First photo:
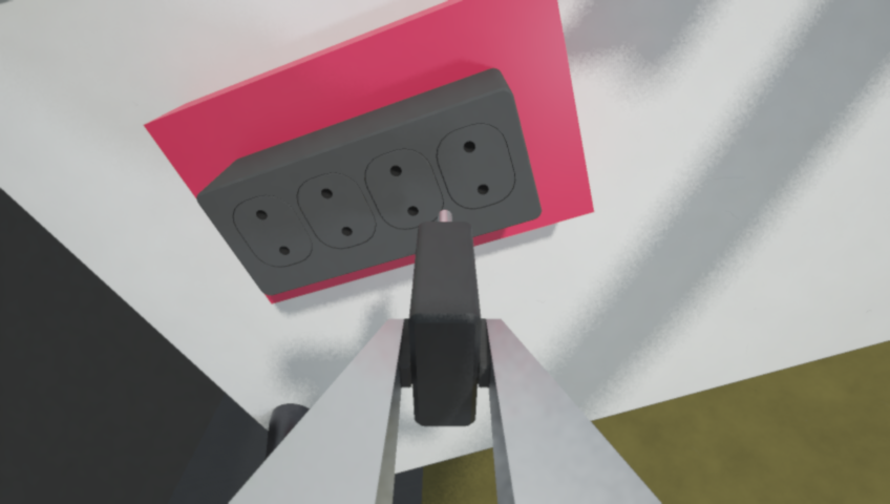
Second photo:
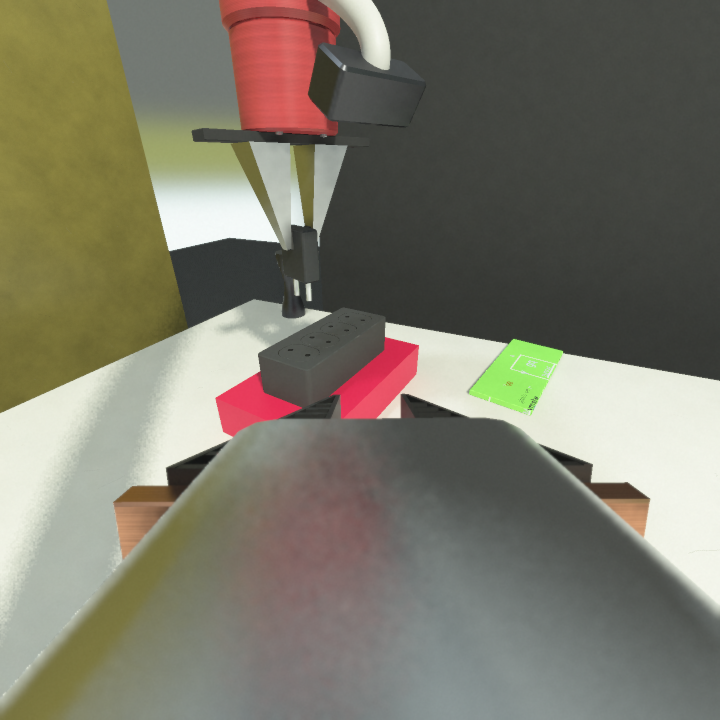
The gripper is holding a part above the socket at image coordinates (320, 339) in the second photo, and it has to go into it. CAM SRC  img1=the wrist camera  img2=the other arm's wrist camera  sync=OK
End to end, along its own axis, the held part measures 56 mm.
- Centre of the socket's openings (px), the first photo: (404, 191)
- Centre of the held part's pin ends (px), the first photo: (445, 241)
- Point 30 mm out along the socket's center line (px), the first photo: (398, 227)
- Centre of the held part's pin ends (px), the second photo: (303, 298)
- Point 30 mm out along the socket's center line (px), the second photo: (318, 309)
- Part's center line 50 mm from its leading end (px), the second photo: (298, 236)
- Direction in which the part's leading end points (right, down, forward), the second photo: [0.00, 0.88, 0.48]
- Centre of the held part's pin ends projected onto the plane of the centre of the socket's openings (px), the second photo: (306, 345)
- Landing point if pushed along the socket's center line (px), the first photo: (445, 184)

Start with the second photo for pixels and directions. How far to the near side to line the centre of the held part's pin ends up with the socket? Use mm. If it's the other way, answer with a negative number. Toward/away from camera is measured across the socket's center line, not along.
-11

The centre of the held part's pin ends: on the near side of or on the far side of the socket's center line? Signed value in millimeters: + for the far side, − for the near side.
-11

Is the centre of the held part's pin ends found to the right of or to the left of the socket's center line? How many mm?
Left, 12 mm

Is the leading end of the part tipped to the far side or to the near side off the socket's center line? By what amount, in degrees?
0.0 deg

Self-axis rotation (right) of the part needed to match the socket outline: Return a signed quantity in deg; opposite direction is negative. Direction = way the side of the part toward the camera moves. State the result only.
+18.8

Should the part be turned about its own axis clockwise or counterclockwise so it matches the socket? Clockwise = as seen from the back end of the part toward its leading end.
Counterclockwise

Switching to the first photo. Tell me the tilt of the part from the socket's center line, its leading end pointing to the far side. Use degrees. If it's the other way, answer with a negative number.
0.0
